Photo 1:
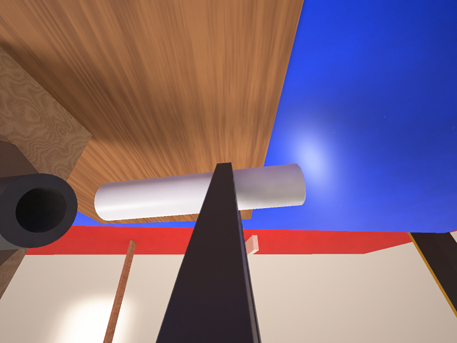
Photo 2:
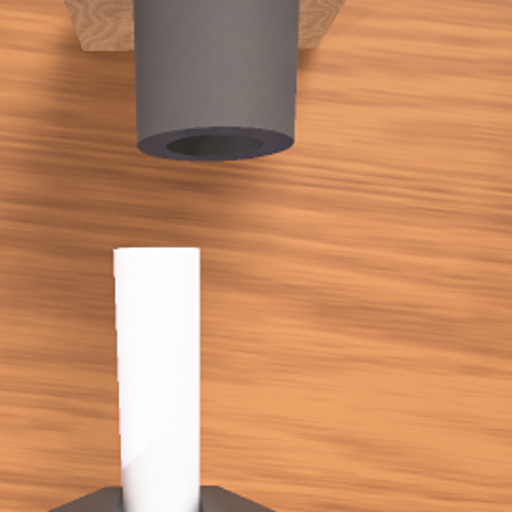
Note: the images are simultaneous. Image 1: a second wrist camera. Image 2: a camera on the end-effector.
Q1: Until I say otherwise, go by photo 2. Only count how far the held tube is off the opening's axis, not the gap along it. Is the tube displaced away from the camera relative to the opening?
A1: Yes
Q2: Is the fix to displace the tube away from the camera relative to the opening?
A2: No
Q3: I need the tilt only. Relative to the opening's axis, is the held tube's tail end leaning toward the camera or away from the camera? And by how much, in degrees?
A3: 0.0°
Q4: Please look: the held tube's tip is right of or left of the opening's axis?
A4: left
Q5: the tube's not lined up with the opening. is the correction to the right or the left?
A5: to the right
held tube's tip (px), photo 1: [110, 201]
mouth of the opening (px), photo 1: [44, 209]
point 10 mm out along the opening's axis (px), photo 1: [68, 206]
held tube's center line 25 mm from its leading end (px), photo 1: [166, 196]
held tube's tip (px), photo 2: [156, 249]
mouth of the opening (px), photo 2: [214, 146]
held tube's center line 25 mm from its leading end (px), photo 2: [159, 381]
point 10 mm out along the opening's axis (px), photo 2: [214, 209]
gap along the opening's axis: 16 mm
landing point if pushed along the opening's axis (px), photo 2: [155, 154]
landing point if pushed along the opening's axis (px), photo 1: [75, 204]
